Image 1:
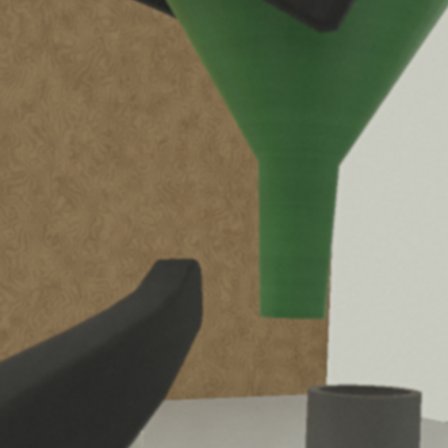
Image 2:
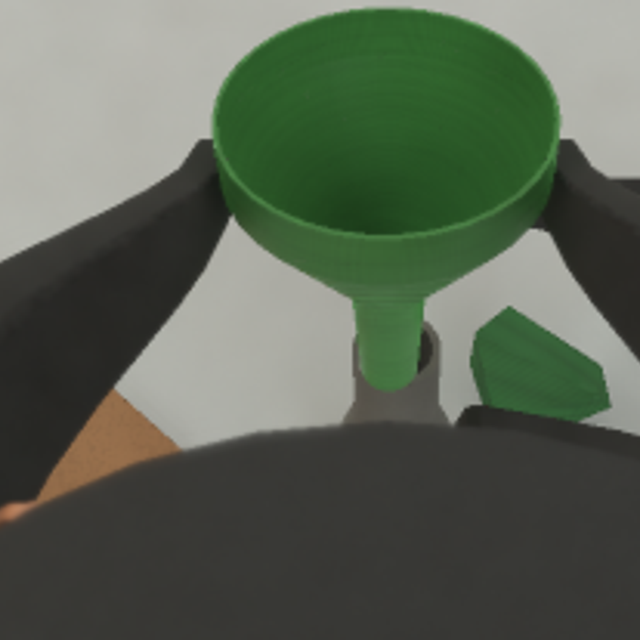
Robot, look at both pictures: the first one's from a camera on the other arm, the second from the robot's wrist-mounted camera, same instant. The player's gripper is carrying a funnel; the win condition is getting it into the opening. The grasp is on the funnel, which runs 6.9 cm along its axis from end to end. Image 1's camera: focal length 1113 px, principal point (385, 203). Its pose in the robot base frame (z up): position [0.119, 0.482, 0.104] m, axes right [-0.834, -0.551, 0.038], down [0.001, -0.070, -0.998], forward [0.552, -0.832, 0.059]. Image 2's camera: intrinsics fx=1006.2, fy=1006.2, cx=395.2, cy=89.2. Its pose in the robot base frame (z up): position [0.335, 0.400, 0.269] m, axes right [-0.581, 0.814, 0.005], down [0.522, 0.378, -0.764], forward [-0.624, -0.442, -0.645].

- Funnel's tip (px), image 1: (292, 317)
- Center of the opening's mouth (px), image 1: (364, 390)
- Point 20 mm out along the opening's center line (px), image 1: (369, 273)
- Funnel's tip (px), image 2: (389, 366)
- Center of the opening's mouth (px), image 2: (396, 348)
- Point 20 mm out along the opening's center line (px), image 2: (397, 290)
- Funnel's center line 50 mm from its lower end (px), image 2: (387, 193)
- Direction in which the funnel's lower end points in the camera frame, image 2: [0.00, 0.76, 0.64]
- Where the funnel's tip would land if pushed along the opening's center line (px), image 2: (389, 399)
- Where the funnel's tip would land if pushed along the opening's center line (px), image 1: (289, 386)
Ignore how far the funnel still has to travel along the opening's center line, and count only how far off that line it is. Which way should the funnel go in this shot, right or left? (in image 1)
It should go right.
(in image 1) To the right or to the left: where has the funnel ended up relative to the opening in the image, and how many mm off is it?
To the left, 13 mm
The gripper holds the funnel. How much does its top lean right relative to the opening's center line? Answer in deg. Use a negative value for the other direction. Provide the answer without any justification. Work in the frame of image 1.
0
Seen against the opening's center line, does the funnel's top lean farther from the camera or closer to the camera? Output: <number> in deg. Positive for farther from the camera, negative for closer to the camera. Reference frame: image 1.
0
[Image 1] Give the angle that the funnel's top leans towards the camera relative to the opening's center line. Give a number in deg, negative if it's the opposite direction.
0
